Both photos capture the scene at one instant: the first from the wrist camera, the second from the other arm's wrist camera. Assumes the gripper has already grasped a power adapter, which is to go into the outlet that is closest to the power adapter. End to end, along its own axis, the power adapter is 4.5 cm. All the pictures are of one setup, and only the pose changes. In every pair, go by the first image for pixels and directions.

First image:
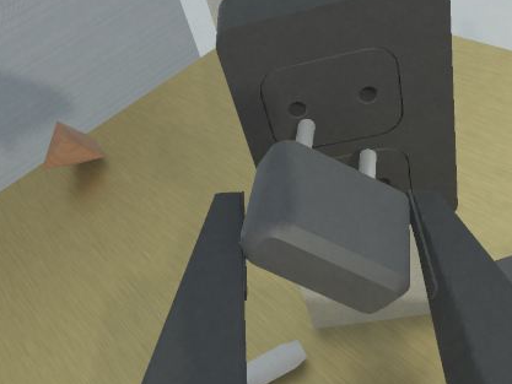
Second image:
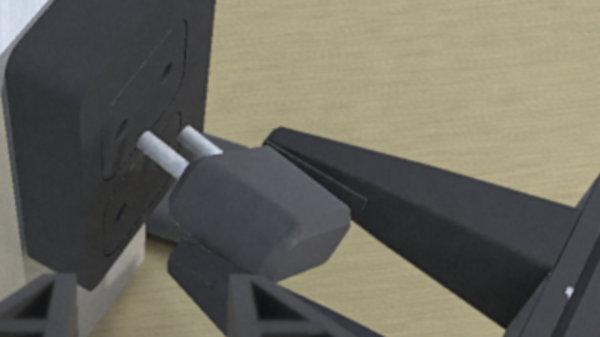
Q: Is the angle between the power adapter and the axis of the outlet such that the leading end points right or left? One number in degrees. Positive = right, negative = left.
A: +11
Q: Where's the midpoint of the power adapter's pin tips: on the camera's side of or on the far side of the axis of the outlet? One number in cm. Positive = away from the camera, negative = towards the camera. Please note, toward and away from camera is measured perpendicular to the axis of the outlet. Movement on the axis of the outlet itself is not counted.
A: +0.83
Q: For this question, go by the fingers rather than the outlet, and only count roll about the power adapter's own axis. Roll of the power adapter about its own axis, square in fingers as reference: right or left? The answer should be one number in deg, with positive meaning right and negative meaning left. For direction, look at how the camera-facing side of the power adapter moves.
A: +25
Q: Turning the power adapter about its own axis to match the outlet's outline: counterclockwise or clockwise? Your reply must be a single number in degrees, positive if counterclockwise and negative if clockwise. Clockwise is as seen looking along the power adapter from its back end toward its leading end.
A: +40
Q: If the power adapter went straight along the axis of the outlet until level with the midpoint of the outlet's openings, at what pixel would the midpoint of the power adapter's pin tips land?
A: (335, 126)
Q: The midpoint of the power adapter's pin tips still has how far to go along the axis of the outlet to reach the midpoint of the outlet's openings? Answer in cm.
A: 0.53 cm

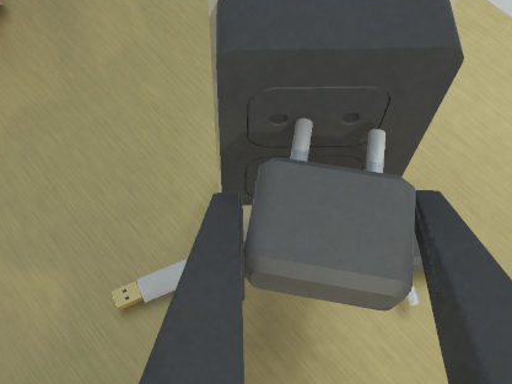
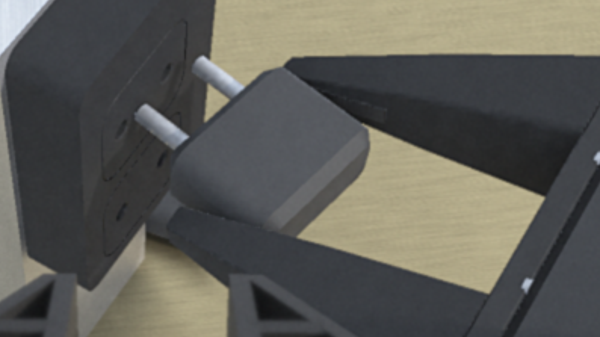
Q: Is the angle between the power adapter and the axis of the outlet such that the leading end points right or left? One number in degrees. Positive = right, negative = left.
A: +11
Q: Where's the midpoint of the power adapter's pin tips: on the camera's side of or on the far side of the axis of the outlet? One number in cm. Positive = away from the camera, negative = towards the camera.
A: +0.14
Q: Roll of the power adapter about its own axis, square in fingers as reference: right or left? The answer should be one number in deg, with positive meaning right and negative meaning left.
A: 0
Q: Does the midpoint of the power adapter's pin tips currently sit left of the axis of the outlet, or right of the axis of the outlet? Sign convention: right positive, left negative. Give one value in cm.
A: +0.64
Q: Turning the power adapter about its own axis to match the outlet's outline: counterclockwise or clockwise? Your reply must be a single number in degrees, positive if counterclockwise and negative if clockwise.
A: 0
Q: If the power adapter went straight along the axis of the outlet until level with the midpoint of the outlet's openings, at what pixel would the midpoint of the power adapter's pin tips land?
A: (339, 119)
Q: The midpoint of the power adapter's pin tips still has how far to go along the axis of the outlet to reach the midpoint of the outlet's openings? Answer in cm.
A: 0.23 cm

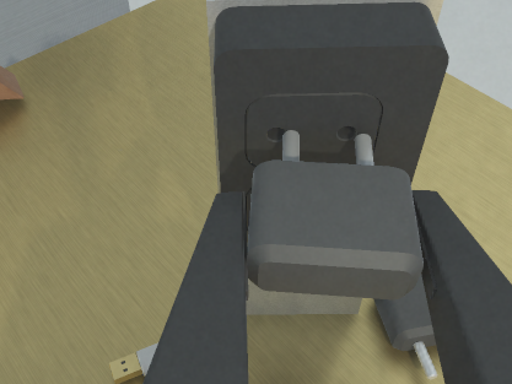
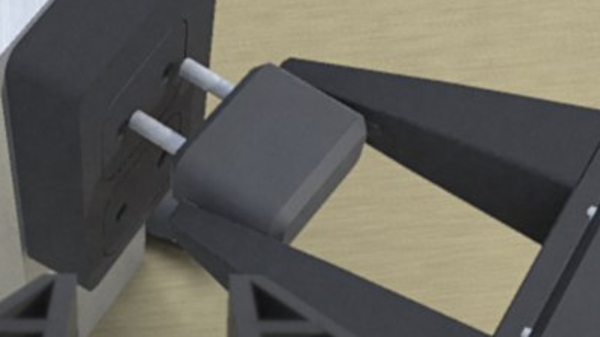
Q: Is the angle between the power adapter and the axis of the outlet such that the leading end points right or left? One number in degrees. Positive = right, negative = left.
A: +5
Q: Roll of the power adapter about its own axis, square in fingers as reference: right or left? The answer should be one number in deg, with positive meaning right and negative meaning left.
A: 0
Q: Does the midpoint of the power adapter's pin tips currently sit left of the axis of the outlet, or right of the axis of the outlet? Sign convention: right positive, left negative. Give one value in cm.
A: +0.39
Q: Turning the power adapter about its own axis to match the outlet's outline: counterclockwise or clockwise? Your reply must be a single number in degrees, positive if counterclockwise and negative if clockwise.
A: +1
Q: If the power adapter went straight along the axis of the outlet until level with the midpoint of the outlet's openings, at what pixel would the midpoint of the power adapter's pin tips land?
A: (326, 133)
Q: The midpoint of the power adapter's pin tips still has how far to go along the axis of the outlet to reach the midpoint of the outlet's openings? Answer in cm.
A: 0.11 cm

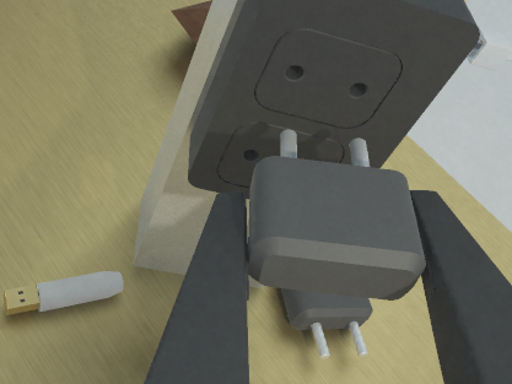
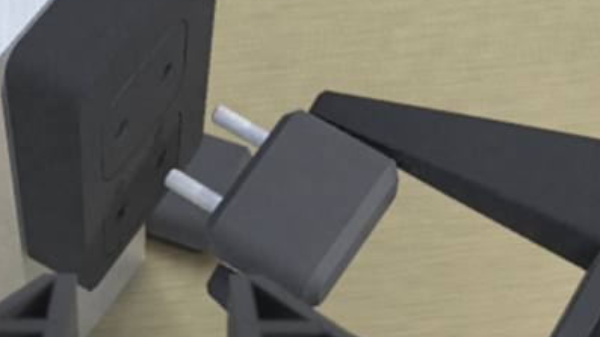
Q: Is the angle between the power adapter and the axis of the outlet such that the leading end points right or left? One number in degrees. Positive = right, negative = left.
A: +3
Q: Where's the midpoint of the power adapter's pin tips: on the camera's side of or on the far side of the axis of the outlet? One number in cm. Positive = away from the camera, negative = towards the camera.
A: +0.91
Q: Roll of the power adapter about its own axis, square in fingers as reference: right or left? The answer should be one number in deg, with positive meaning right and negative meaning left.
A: +7
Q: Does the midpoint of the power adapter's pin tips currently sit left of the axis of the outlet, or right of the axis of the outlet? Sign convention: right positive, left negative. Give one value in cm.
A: -0.36
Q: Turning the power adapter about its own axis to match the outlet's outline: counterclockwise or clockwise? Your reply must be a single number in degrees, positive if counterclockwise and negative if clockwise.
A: -12
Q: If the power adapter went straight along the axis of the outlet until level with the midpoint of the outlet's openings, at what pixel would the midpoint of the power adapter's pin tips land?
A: (318, 109)
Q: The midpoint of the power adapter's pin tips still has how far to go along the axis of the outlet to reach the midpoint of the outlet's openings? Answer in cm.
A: 1.20 cm

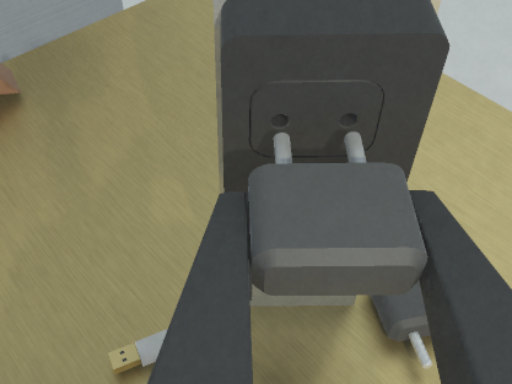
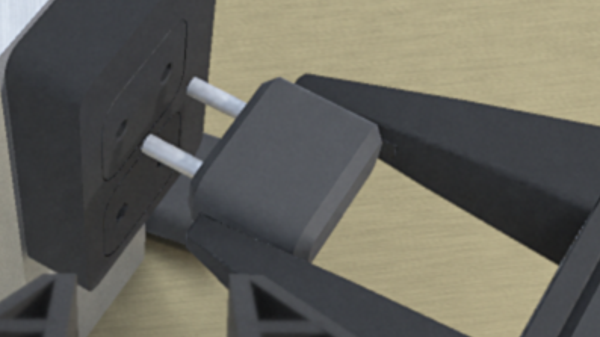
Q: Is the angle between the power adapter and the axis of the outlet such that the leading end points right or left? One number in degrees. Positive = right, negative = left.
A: 0
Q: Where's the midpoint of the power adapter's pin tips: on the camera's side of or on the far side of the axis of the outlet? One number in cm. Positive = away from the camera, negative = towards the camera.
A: 0.00
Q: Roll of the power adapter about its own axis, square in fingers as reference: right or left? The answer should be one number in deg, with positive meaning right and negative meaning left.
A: 0
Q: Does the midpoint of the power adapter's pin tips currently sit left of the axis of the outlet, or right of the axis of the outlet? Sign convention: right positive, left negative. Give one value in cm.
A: 0.00
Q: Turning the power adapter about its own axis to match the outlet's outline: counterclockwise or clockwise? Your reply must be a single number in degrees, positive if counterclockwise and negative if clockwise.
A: 0
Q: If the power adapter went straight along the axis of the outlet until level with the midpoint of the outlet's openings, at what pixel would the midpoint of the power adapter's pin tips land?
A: (314, 121)
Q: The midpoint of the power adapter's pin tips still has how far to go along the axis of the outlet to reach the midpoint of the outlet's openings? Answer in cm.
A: 0.61 cm

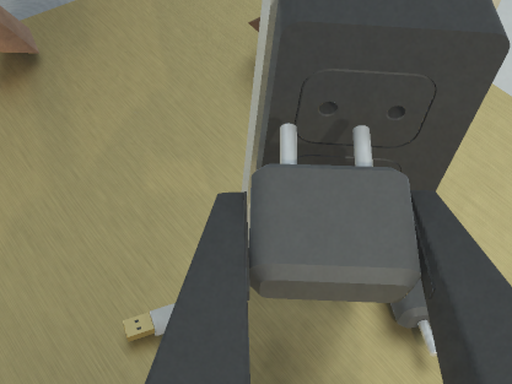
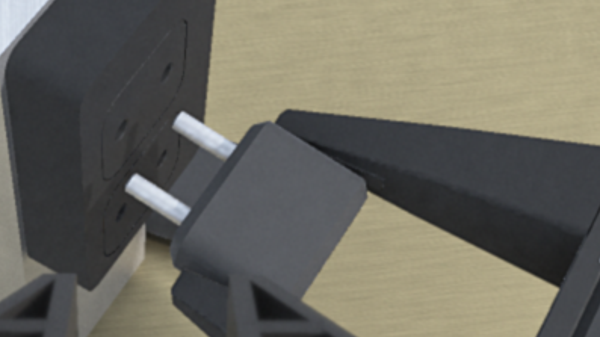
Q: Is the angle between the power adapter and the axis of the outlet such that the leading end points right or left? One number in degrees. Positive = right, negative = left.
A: +2
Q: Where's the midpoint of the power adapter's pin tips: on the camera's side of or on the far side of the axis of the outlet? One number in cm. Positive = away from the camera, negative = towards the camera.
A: -0.51
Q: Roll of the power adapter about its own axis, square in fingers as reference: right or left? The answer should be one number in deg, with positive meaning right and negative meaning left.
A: 0
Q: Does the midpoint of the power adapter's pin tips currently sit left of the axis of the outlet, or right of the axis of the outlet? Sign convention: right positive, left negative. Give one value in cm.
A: -1.05
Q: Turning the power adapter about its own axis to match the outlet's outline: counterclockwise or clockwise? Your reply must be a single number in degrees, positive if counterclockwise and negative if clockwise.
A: -3
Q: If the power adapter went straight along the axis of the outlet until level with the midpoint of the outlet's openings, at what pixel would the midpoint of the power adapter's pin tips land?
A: (322, 103)
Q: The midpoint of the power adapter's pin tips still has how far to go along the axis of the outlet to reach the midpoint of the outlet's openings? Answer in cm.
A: 0.93 cm
